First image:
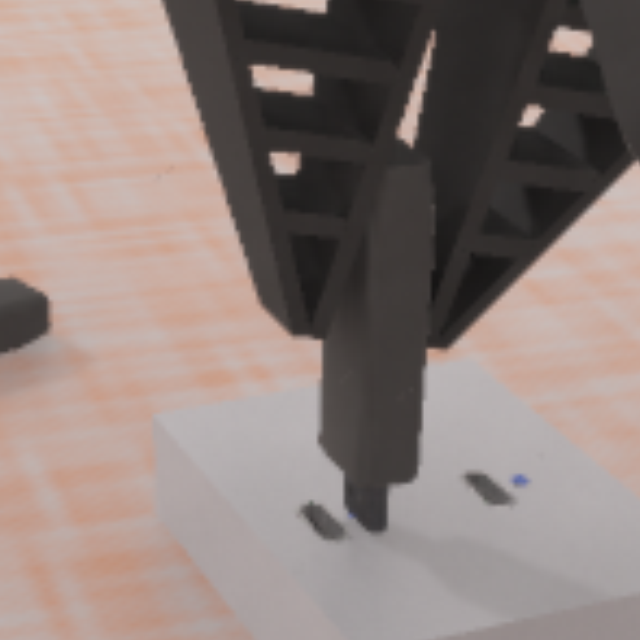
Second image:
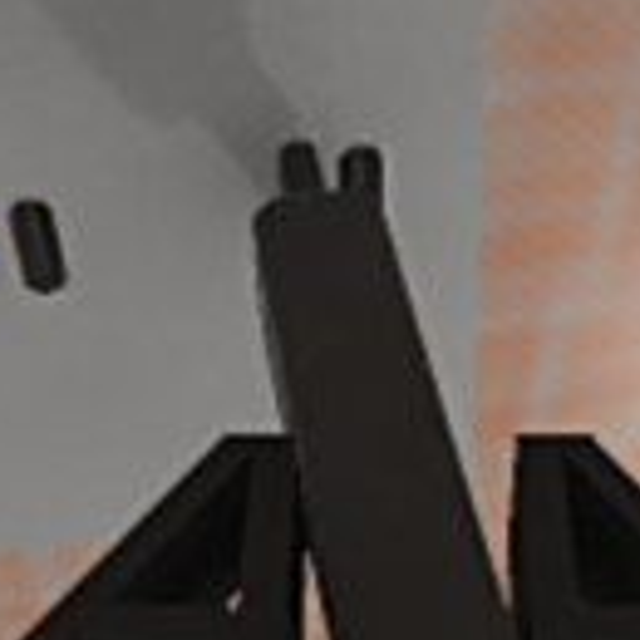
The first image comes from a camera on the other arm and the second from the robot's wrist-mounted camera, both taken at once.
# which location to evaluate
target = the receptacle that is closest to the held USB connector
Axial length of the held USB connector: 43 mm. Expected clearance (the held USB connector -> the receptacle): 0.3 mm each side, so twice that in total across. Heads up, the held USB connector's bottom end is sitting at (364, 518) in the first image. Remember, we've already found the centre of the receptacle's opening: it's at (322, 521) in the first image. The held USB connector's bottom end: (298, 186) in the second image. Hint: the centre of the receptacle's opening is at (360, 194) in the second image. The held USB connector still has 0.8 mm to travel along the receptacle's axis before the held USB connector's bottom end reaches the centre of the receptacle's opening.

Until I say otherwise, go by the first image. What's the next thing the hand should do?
Move the held USB connector 0.48 cm left. Then slide it straight in.
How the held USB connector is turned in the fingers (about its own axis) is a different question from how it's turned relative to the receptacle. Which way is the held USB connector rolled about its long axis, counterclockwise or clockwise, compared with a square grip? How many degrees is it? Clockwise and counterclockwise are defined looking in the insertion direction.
0°
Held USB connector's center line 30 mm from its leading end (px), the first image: (377, 268)
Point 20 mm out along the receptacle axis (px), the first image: (325, 360)
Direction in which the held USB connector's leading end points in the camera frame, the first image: [-0.03, 0.86, 0.50]
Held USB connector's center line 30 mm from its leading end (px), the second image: (401, 587)
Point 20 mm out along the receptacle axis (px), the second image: (439, 433)
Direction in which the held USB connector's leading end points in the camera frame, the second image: [-0.22, -0.57, 0.79]
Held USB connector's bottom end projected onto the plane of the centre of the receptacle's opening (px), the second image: (296, 177)
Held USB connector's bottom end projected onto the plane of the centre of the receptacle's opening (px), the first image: (364, 524)
